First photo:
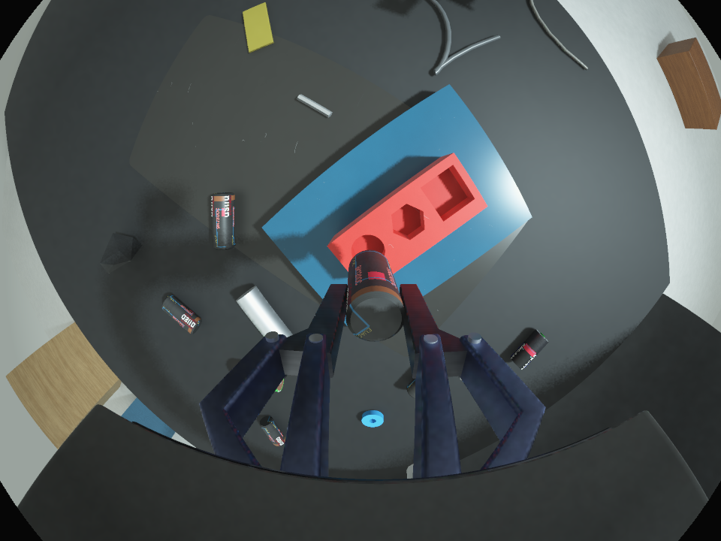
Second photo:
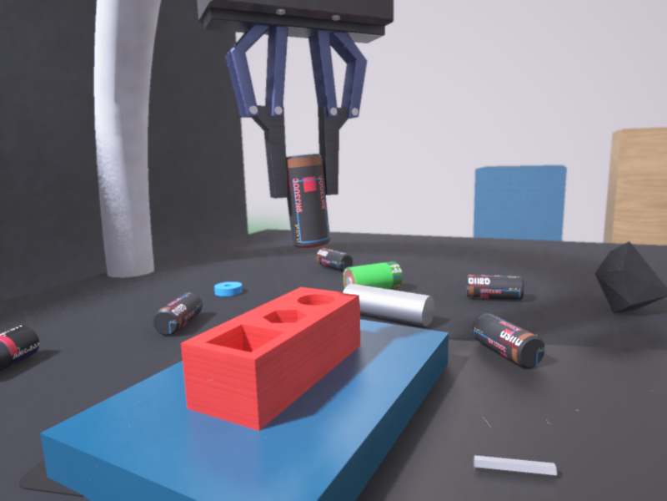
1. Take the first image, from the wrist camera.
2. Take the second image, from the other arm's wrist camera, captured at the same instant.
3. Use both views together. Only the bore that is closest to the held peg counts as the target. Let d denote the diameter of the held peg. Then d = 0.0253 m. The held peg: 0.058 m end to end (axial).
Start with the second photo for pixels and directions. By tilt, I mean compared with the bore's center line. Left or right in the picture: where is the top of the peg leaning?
Left

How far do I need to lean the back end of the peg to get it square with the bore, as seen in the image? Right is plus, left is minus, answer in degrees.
4°

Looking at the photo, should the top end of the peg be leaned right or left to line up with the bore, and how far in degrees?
Right, 4°

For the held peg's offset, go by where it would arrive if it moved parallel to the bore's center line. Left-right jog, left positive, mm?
-1.5 mm

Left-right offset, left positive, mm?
1.5 mm
